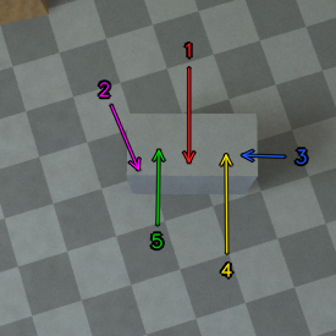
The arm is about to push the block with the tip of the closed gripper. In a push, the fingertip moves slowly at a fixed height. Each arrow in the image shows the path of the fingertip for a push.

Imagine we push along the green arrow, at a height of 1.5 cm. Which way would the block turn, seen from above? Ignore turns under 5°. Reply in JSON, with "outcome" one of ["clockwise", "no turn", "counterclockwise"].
{"outcome": "clockwise"}
